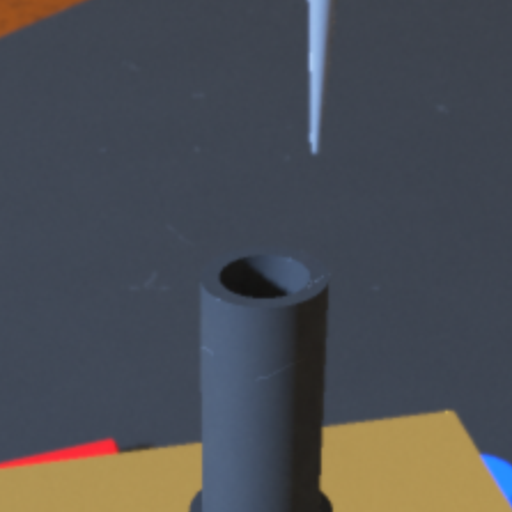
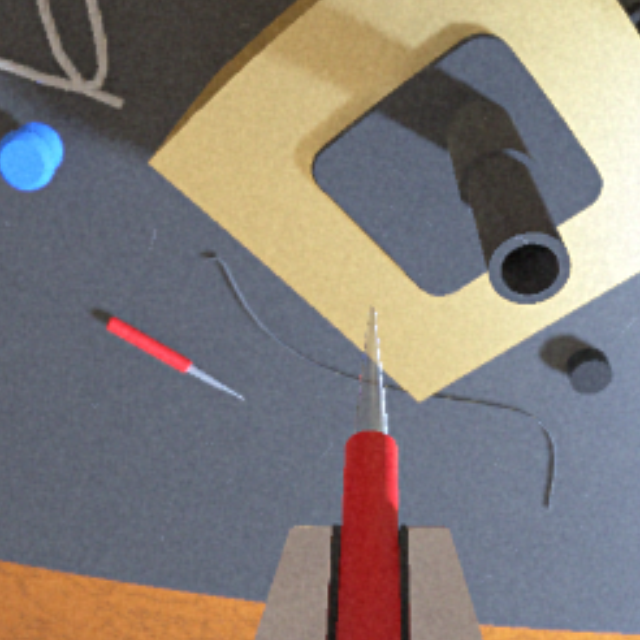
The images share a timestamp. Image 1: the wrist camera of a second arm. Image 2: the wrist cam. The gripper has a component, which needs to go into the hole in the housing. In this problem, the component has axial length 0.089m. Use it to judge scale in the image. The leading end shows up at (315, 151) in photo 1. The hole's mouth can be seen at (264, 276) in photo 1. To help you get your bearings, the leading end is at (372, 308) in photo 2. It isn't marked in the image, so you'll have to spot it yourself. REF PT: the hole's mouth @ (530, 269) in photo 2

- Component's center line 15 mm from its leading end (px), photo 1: (320, 50)
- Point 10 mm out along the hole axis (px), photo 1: (265, 206)
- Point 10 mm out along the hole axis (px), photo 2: (539, 298)
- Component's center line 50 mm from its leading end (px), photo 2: (370, 508)
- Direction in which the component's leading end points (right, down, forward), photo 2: [0.00, -0.72, 0.69]
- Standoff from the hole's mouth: 3.4 mm
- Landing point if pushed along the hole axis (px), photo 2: (372, 298)
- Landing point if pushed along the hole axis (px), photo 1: (314, 173)

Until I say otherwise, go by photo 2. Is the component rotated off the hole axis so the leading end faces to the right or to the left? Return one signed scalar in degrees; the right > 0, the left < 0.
0

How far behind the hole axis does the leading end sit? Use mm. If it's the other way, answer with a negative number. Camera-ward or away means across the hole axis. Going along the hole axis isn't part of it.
1.5

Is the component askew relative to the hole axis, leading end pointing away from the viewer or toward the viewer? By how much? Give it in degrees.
Away, 1 deg

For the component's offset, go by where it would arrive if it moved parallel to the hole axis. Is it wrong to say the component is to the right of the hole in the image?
Yes

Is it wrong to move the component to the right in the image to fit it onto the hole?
No
